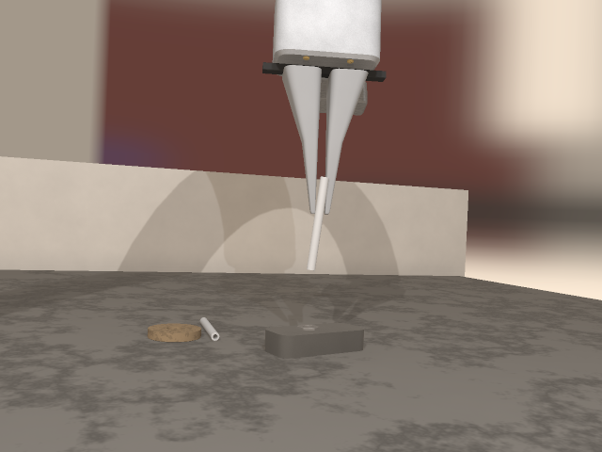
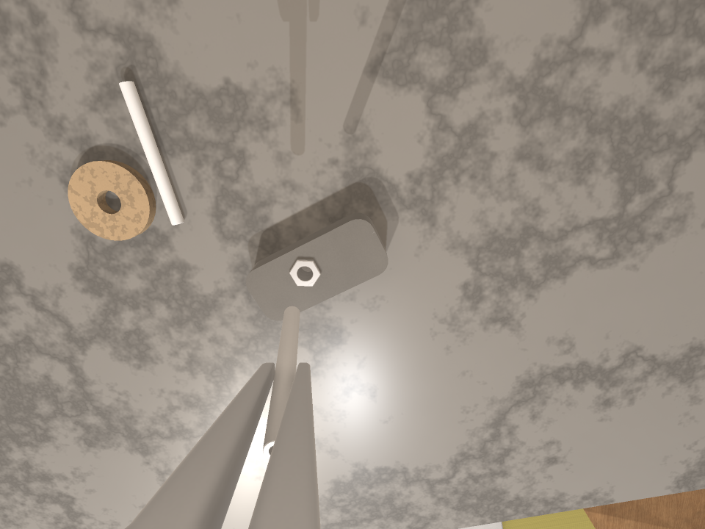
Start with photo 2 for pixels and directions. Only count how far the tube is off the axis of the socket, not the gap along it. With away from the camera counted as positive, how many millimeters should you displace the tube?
-1.1 mm
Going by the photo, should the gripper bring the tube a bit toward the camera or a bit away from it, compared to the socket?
A bit toward the camera, 1.1 mm.
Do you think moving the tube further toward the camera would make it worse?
No
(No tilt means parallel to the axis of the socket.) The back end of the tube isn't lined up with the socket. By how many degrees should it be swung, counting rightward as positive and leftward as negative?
-6°
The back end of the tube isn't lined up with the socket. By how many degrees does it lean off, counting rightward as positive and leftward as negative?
+6°
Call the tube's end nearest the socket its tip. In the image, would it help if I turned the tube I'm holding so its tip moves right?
Yes
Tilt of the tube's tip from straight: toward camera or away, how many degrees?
Away, 2°
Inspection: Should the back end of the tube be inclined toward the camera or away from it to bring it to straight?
The back end should be inclined 2° away from the camera.
